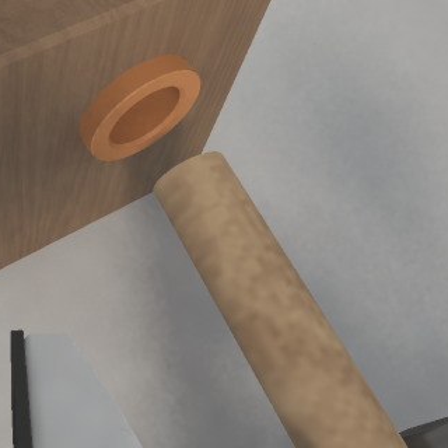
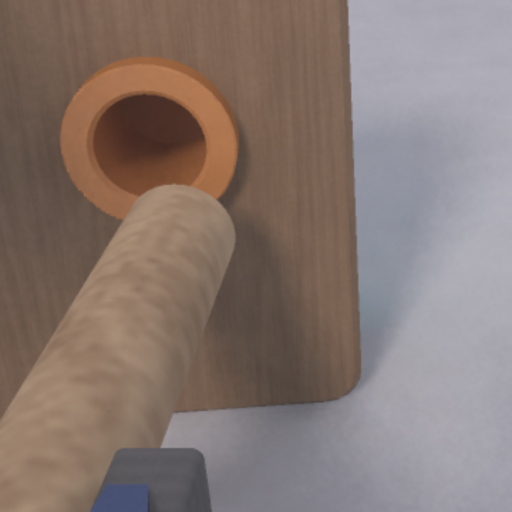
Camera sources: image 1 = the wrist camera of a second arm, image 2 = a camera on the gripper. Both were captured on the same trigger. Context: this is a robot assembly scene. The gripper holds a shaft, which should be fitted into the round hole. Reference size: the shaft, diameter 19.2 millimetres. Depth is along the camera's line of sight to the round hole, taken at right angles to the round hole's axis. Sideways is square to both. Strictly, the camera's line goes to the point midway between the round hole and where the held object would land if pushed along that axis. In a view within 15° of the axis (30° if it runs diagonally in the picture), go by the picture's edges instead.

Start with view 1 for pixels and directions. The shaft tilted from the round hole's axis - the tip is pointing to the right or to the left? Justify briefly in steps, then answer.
Tip at (188, 173)
50 mm back along its center line: (304, 370)
If it were straight, that would be at (331, 355)
The difference has a component of 30.4 px to the left
At about 4.77 px/mm, that's 30.4 / 4.77 = 6.4 mm
Its rear end leans asin(6.4 / 50) = 7° that way, so its tip points to the right
Answer: right
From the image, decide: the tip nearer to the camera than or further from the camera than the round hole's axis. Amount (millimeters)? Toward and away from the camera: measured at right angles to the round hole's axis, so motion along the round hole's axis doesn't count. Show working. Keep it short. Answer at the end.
View 1: tip at (188, 173), round hole at (147, 118)
View 2: tip at (181, 233), round hole at (149, 149)
Let g be the gap along the axis, d the offset away from view 1's camera, and s the offset to the right in view 1
s ≈ -0.5 mm
In view 1 it looks 16.9 mm out along the axis: 0.92 g + 0.39 d = 16.9
In view 2 it looks 10.3 mm across the axis (right is positive): 0.83 d + 0.56 s = 10.3
Solving: g = 13.0 mm, d = 12.7 mm
Answer: 12.7 mm further
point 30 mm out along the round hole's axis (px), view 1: (225, 218)
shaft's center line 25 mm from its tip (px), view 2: (143, 309)
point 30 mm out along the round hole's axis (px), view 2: (122, 216)
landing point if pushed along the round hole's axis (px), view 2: (188, 204)
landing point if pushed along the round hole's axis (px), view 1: (157, 135)
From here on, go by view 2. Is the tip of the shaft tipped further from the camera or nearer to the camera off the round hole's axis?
nearer
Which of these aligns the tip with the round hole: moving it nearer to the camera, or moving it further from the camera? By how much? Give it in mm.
8.3 mm nearer
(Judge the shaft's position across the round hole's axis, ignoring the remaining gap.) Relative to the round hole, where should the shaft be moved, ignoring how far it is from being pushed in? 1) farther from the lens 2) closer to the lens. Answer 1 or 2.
2
